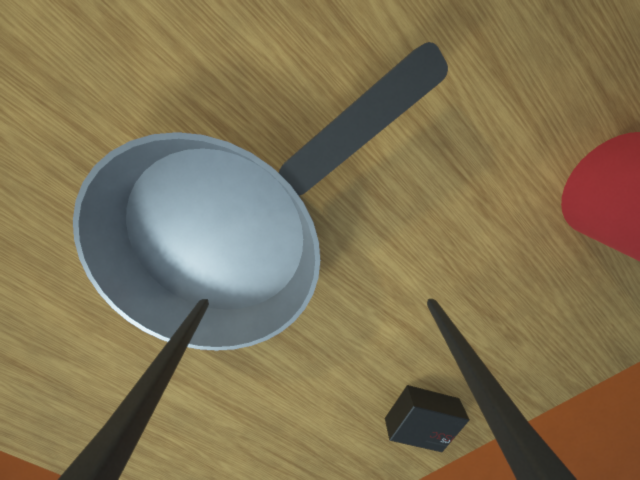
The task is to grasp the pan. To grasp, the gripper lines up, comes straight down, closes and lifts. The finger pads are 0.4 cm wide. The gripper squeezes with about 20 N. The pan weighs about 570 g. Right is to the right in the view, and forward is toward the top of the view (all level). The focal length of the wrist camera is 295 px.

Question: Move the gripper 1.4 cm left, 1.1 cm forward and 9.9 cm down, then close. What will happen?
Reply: It swings in the fingers, since they grip too far from its center of mass.

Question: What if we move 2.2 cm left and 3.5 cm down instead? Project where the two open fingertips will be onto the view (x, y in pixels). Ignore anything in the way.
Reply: (189, 260) and (362, 261)

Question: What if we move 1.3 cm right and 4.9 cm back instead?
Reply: (252, 386) and (439, 386)

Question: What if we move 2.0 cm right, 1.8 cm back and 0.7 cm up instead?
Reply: (259, 347) and (474, 347)

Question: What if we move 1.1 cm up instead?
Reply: (198, 319) and (436, 319)

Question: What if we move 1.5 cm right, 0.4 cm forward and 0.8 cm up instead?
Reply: (240, 306) and (475, 305)

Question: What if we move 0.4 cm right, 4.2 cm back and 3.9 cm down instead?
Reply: (249, 320) and (400, 320)

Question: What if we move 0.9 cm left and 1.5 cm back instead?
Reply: (193, 331) and (401, 331)

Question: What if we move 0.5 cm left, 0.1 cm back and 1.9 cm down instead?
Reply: (212, 279) and (401, 279)
